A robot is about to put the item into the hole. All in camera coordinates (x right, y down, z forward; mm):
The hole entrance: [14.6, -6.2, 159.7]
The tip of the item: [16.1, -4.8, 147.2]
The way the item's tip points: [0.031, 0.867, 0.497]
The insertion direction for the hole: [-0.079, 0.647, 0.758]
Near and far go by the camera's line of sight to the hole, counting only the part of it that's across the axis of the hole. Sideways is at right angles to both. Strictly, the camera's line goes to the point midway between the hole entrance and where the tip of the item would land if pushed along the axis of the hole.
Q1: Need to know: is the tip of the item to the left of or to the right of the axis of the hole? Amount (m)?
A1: right, 0.0028 m
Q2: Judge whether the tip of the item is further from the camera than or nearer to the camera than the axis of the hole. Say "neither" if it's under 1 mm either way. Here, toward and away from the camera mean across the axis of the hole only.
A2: nearer
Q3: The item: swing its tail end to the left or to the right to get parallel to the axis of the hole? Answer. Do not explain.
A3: right
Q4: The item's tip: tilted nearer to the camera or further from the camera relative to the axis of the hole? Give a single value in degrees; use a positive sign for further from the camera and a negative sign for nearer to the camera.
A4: -18.0
